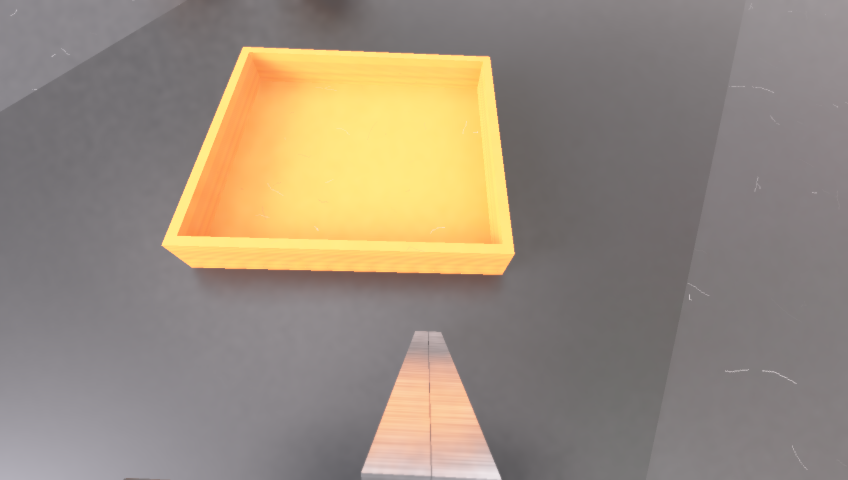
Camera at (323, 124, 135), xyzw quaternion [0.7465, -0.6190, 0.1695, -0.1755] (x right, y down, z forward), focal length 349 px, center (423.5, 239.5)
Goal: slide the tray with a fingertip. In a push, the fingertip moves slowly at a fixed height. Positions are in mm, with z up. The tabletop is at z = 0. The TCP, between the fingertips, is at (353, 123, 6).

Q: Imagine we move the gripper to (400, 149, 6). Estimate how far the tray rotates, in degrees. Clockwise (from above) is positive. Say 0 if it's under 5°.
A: 0
